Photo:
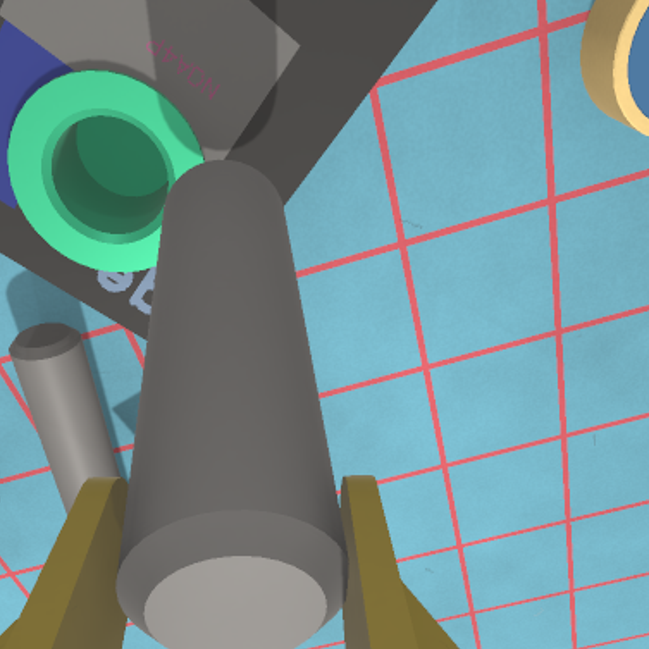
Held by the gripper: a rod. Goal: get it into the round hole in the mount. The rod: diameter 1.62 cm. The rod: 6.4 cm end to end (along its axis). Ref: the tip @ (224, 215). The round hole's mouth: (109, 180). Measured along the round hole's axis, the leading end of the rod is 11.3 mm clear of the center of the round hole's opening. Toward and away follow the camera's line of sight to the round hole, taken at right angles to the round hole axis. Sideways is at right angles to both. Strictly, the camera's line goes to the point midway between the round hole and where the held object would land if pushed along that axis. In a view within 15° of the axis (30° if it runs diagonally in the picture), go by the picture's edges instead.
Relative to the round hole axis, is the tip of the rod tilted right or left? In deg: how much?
left, 3°
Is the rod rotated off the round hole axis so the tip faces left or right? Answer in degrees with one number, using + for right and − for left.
-3
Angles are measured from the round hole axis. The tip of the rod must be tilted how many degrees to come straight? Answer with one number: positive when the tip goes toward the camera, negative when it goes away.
-4°
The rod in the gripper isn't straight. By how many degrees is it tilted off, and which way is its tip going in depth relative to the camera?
4°, tip toward the camera
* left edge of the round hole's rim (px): (50, 157)
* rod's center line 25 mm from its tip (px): (227, 310)
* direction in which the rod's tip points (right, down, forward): [-0.09, -0.67, 0.74]
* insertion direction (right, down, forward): [-0.06, -0.60, 0.80]
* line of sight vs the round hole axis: 19°
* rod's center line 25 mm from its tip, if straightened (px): (219, 292)
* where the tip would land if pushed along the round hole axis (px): (226, 190)
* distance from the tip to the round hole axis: 0.0170 m
